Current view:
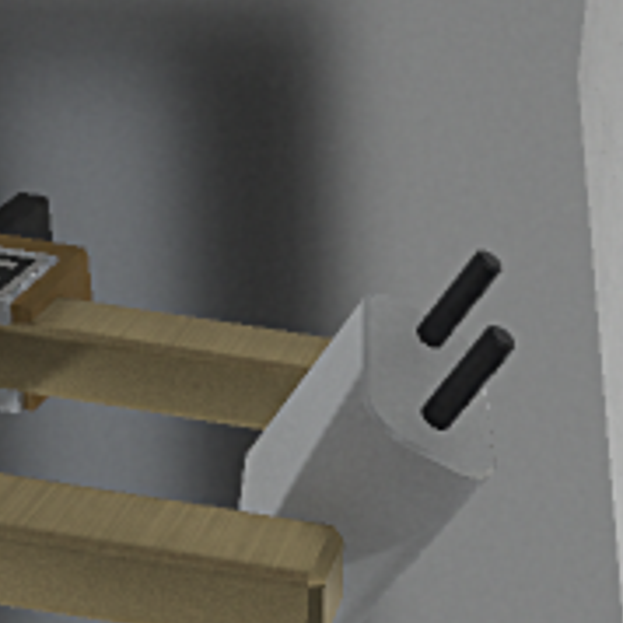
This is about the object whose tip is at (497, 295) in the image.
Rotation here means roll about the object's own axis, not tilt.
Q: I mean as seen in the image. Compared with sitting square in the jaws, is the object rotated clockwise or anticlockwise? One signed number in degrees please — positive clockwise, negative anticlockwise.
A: -14.5
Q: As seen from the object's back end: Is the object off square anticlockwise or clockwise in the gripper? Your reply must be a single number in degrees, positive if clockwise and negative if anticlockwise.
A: 14.5
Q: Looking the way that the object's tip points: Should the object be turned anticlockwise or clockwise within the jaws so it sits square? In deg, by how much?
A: 14.5° anticlockwise
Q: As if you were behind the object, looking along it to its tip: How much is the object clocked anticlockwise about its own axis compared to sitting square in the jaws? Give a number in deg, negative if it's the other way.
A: -14.5
